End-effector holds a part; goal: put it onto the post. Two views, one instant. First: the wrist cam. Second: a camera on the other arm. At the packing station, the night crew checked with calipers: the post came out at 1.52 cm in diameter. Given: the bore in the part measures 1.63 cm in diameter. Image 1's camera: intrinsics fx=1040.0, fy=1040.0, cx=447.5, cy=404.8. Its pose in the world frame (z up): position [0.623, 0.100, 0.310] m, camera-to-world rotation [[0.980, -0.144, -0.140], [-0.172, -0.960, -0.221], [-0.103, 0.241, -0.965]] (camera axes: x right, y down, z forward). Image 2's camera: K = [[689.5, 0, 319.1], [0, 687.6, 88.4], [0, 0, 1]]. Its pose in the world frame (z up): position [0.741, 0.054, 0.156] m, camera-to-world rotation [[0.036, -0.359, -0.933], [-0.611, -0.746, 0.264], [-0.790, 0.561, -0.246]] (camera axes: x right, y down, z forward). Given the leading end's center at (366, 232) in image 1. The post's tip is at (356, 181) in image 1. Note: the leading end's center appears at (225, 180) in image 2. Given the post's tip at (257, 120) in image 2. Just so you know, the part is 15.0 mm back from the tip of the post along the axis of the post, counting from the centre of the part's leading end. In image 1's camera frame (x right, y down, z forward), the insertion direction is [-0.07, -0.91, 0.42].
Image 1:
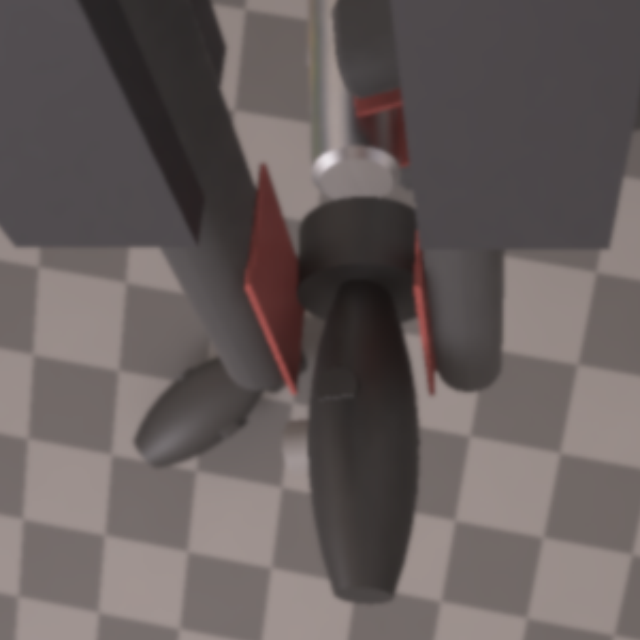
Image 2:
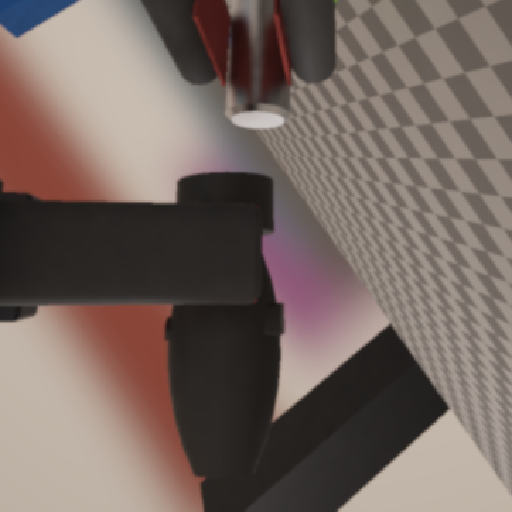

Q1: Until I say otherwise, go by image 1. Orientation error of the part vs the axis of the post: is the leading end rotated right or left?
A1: Right

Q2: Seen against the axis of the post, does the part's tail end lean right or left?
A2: Left

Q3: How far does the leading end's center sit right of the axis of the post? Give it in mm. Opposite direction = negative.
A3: 1.2

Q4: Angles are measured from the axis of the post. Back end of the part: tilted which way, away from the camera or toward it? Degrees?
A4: Away from the camera, 3°

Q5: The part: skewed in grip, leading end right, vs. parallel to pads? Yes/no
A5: No

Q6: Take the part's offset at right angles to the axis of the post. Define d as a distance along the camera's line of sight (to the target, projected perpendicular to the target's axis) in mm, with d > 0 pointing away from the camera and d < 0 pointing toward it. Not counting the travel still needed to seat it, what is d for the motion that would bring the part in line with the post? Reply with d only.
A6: 6.9

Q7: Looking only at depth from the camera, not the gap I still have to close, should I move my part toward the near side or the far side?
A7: Toward the far side.
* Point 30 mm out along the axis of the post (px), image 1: (363, 337)
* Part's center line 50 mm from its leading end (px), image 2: (224, 430)
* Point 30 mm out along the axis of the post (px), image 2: (253, 251)
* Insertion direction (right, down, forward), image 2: [0.00, -0.93, 0.36]
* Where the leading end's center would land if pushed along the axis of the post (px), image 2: (228, 116)
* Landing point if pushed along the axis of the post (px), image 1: (362, 155)

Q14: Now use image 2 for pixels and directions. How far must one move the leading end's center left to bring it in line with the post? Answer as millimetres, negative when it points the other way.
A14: -6.7

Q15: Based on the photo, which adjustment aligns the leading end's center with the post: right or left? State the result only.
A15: Right
